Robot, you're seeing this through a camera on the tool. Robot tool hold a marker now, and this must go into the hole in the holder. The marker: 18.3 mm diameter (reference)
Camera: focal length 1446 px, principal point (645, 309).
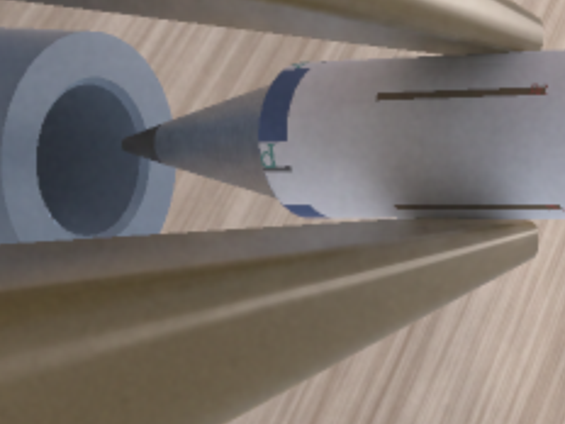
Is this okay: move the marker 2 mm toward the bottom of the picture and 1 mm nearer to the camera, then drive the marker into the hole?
No. Swing the marker's rear end 4° toward the bottom of the picture and 5° further from the camera, pivoting on its leading end. Then make that move, and push it straight in.
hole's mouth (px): (96, 161)
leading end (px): (126, 144)
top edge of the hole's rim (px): (99, 84)
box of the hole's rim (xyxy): [42, 84, 144, 236]
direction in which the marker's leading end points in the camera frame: [-0.91, -0.03, 0.40]
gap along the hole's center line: 4 mm
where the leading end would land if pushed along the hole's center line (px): (100, 143)
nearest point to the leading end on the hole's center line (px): (122, 163)
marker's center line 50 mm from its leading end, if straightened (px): (487, 170)
